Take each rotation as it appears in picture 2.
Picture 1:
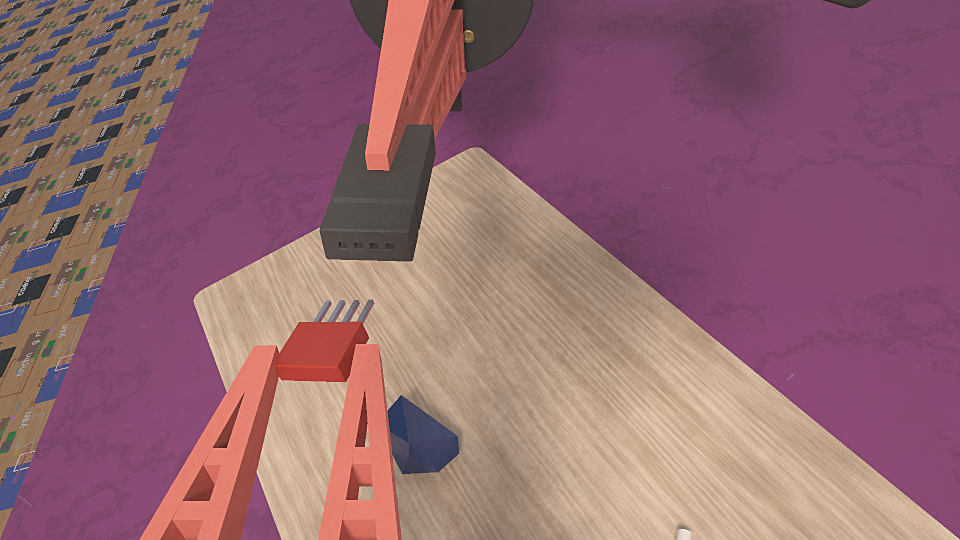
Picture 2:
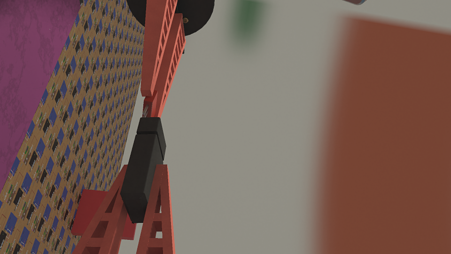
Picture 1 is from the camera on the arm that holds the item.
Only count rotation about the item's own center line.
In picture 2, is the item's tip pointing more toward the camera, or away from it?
Toward

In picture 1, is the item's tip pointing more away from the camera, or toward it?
Away

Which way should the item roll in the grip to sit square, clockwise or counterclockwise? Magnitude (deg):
13° counterclockwise
